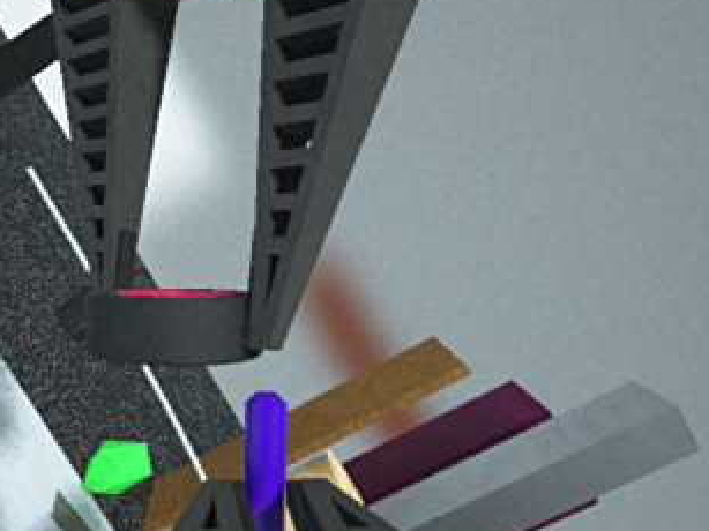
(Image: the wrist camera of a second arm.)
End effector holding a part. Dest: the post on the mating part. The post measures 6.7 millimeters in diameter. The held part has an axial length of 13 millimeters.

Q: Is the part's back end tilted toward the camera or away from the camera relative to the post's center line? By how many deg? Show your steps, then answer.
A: If it were straight, the part would be seen about 82° from end-on
It's seen about 82° from end-on
Its back end leans 82 - 82 = 0°
Answer: 0°
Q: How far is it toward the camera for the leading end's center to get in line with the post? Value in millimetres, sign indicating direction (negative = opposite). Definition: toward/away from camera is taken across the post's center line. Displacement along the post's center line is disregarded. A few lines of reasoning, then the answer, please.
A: Leading end at [175, 352], post at [266, 393]
Gap along the axis ≈ 0.7 mm
Pushed straight on, it lands at [175, 355]
Its miss has a component of 35.0 px away from the camera
Scale that way ≈ 0.92 px/mm
Offset = 35.0 / 0.92 = 38.0 mm
Answer: 38.0
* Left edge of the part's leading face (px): [88, 351]
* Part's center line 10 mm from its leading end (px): [175, 306]
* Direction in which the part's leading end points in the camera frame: [-0.01, 1.00, 0.07]
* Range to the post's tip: 11.0 cm
